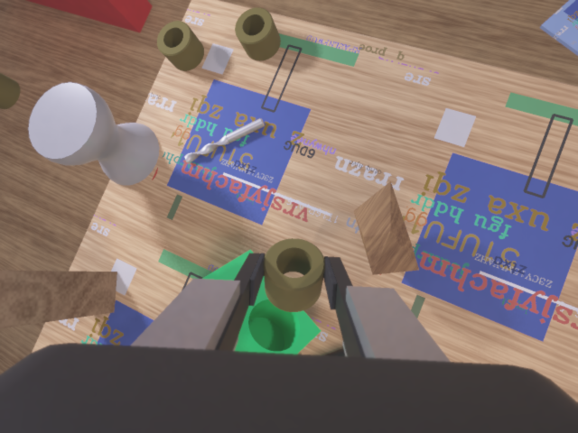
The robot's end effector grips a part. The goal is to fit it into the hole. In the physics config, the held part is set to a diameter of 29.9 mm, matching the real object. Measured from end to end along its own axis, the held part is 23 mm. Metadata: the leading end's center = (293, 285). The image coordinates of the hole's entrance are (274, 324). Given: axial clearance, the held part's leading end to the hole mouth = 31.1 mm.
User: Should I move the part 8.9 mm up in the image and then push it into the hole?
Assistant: No. That move goes the wrong way. Tilt the part's rear end 19° right, pivoting on its leading end. Move the part 8.9 mm down in the image. Then slide it straight in.
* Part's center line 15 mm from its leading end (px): (293, 270)
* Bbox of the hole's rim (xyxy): [248, 299, 299, 351]
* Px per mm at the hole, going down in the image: 1.7
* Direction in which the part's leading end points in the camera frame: [-0.02, 0.64, 0.77]
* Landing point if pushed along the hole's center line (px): (275, 309)
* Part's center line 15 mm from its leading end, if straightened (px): (303, 272)
